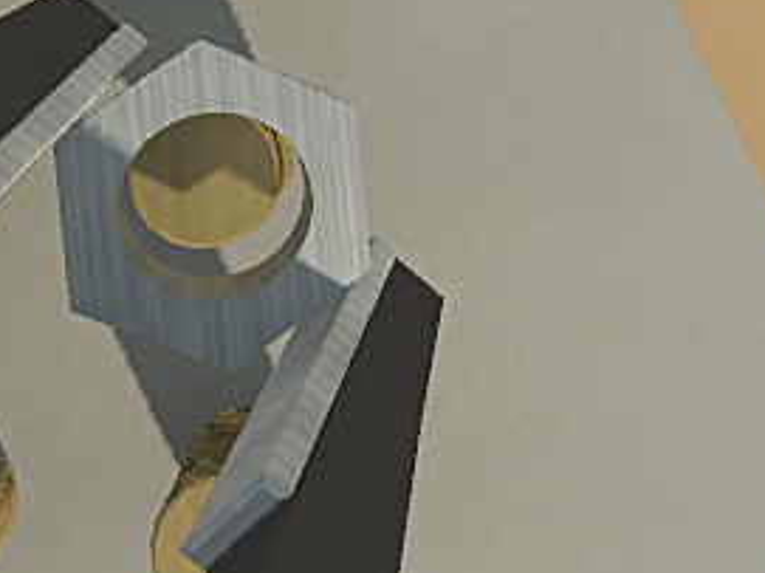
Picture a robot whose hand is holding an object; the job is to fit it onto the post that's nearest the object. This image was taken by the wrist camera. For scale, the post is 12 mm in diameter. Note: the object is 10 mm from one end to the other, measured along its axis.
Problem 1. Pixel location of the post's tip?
(204, 174)
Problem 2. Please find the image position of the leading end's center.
(215, 190)
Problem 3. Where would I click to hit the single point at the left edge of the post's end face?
(128, 175)
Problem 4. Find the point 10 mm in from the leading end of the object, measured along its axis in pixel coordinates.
(216, 205)
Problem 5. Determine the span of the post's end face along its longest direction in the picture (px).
152 px
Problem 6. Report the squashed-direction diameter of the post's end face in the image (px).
144 px
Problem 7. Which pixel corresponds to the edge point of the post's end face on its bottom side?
(203, 247)
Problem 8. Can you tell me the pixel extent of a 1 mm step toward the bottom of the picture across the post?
12.7
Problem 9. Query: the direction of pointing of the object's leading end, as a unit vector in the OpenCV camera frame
[-0.30, 0.01, 0.95]
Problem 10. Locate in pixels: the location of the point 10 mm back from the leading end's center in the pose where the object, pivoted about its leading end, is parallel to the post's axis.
(202, 200)
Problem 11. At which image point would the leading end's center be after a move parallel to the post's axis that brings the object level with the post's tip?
(227, 180)
